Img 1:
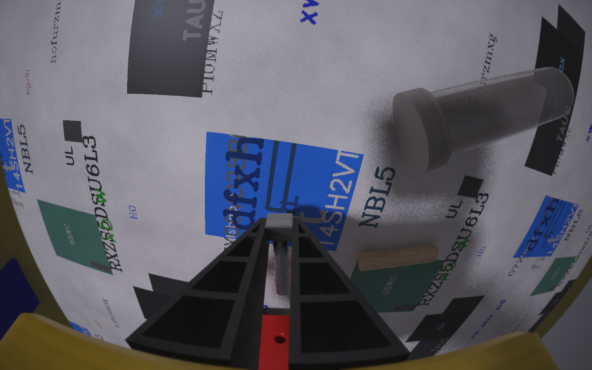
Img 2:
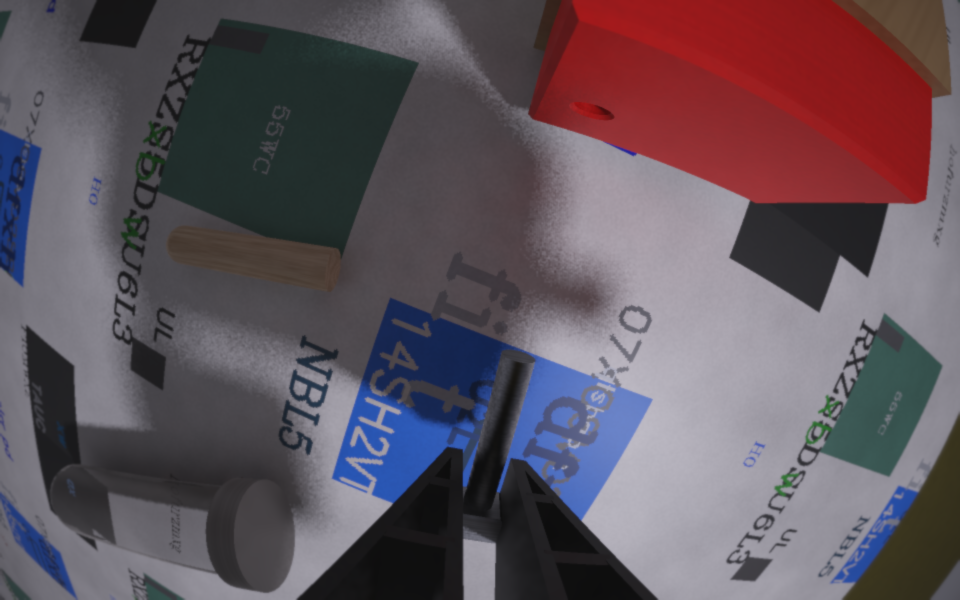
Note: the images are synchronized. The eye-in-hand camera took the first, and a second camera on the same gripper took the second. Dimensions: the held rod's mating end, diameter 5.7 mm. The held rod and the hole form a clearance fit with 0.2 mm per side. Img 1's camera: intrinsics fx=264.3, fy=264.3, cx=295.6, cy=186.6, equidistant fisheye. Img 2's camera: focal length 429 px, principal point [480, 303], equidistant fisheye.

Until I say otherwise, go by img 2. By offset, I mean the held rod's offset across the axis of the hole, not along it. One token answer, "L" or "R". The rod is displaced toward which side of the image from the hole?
L
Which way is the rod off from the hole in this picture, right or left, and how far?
Left, 0.7 mm
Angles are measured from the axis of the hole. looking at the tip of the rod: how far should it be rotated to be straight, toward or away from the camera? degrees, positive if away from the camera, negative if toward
+2°
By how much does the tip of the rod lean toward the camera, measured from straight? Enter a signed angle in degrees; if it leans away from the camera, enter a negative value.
2°
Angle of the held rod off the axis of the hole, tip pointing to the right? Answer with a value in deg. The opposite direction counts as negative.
-2
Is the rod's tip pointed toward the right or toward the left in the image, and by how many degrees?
Toward the left, 2°
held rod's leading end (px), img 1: [282, 291]
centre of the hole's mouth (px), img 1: [280, 338]
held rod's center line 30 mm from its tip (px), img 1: [280, 236]
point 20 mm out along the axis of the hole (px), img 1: [280, 318]
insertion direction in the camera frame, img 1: [-0.04, 0.90, 0.44]
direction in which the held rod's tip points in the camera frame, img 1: [0.00, 0.91, 0.41]
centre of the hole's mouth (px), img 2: [591, 111]
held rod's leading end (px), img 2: [518, 356]
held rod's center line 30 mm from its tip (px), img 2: [479, 498]
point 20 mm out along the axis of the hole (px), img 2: [560, 229]
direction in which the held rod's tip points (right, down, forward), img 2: [0.22, -0.95, -0.22]
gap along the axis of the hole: 41.6 mm
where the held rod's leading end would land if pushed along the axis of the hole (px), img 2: [587, 109]
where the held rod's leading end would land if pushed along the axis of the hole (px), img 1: [281, 338]
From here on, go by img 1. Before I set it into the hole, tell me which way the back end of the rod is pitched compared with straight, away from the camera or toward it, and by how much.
Away from the camera by 2°
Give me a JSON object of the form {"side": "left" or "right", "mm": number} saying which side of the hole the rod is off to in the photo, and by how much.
{"side": "right", "mm": 0.7}
